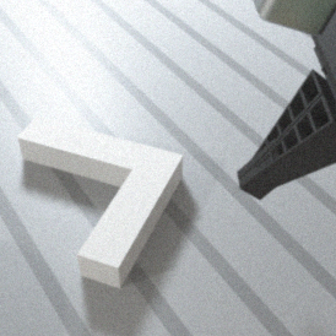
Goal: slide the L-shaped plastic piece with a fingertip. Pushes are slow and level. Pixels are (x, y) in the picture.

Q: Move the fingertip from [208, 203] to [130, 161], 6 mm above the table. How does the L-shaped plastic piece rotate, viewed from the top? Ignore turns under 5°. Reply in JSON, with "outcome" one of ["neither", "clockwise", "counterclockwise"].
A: {"outcome": "counterclockwise"}
